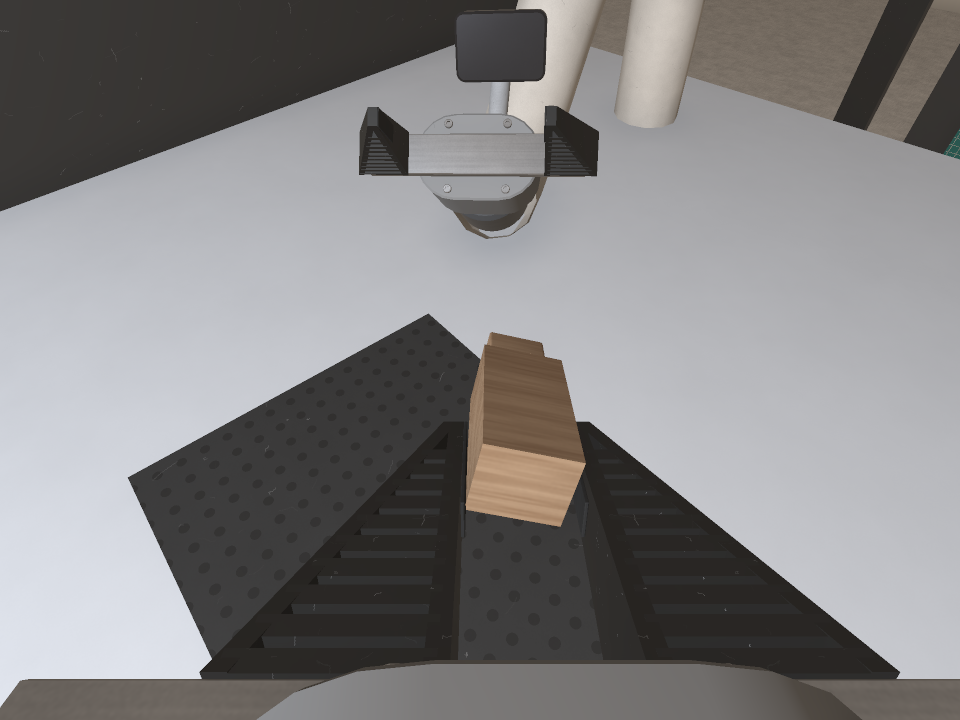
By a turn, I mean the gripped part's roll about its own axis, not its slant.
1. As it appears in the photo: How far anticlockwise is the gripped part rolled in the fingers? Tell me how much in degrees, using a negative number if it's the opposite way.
-13
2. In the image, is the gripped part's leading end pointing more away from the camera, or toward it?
Away
